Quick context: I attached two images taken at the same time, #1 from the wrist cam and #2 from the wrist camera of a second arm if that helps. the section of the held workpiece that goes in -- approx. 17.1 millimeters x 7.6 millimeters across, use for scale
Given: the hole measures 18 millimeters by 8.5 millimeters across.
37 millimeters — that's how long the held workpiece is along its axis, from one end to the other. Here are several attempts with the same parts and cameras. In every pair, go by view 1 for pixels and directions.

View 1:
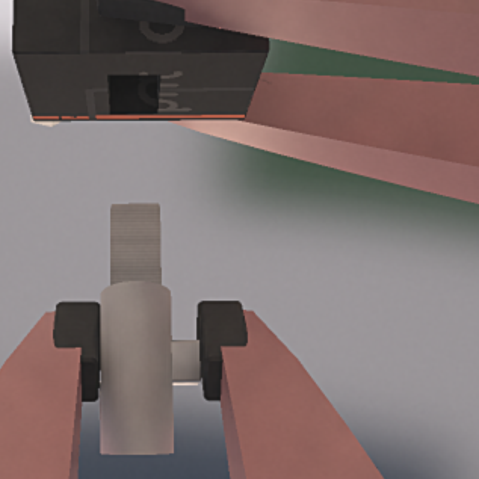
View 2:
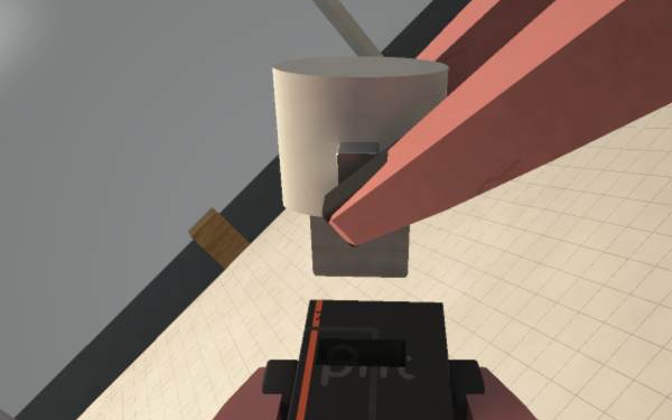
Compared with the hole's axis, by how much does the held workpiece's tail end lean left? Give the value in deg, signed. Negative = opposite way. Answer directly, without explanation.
0
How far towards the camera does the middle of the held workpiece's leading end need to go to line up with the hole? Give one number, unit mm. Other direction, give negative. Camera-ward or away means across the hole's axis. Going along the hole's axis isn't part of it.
0.0
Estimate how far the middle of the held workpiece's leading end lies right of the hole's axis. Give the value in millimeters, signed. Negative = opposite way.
0.0
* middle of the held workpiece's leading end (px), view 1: [135, 216]
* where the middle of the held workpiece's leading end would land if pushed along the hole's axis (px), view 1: [133, 95]

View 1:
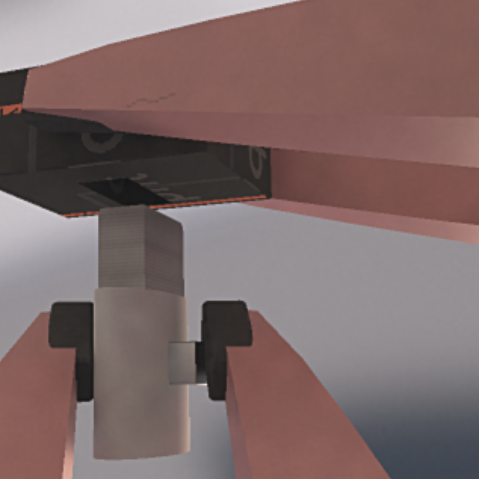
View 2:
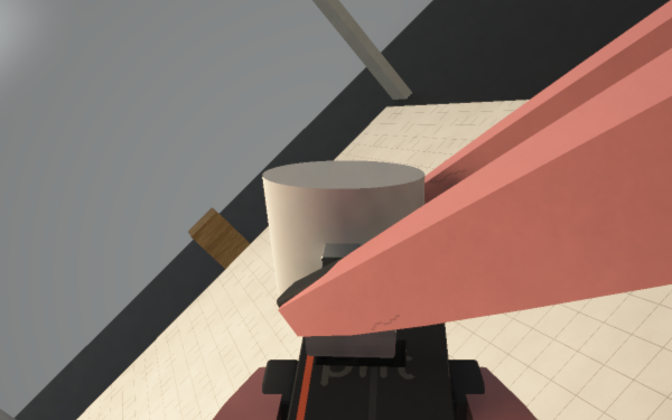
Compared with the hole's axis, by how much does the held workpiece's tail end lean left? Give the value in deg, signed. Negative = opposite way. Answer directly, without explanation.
-1
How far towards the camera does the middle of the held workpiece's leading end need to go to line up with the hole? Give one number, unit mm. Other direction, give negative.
0.8
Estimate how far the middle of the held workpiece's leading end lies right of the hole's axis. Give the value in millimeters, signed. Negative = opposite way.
2.4
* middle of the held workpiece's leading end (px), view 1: [142, 215]
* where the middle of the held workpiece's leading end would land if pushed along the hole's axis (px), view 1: [142, 195]

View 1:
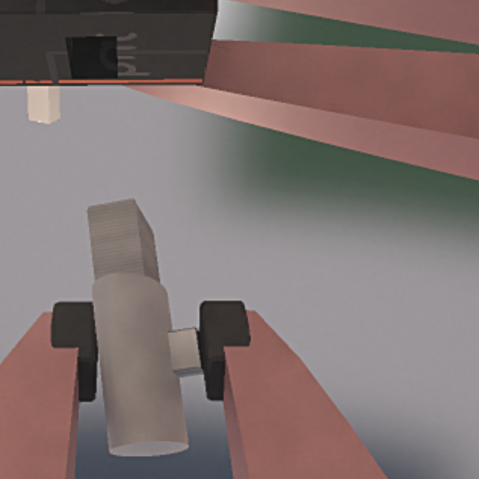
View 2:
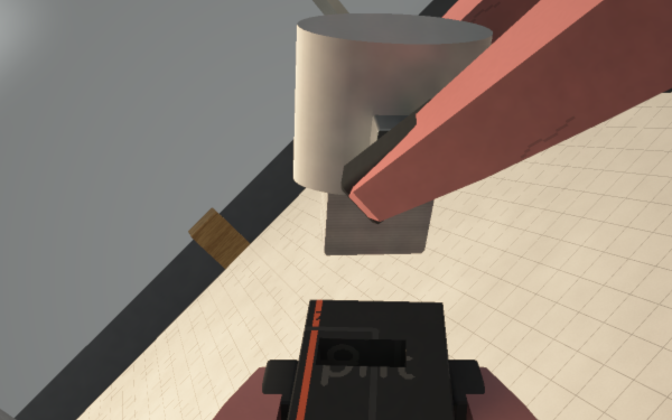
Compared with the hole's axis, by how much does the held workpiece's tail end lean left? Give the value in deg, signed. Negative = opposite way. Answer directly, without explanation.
-6
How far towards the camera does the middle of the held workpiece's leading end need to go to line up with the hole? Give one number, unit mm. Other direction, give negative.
-2.1
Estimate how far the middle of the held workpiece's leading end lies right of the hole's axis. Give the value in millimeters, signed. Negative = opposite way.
4.8
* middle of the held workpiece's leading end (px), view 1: [121, 218]
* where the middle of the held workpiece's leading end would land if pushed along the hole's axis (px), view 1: [120, 54]

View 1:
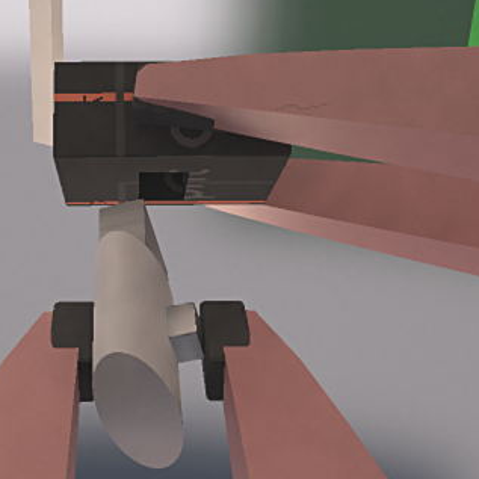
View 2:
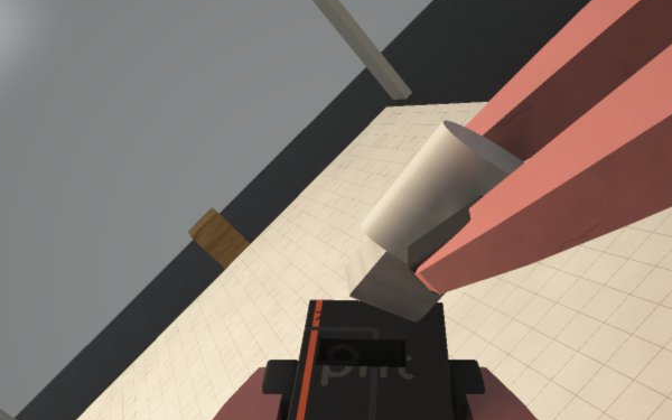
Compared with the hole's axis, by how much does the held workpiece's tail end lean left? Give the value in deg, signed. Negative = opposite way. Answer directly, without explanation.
-1
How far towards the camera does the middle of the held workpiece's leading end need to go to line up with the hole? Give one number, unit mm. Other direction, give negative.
-3.6
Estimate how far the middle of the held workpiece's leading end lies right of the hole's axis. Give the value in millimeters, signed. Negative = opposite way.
-5.1
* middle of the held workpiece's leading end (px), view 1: [134, 238]
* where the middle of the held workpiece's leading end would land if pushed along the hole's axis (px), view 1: [133, 181]

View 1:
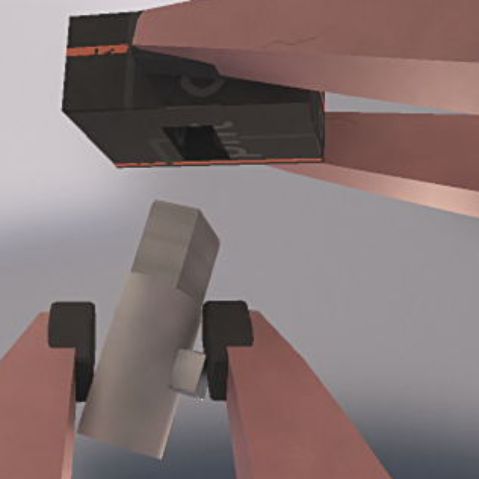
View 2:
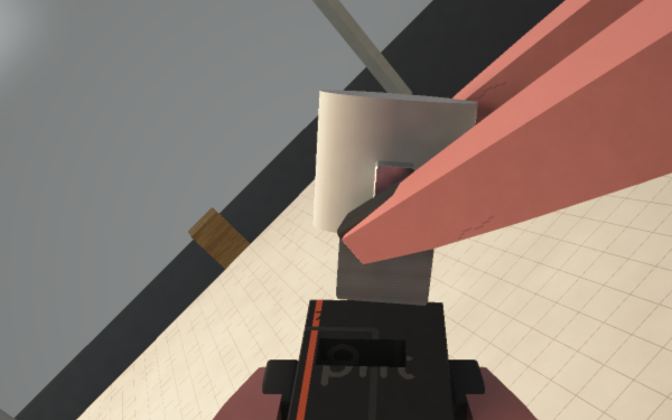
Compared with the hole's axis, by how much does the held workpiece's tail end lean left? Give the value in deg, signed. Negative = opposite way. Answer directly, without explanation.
14
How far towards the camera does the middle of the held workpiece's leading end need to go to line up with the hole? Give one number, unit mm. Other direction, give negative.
-3.7
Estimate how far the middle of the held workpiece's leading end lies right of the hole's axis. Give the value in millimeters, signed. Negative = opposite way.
-0.9
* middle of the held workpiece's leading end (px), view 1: [189, 220]
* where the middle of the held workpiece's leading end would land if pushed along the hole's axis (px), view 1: [192, 137]
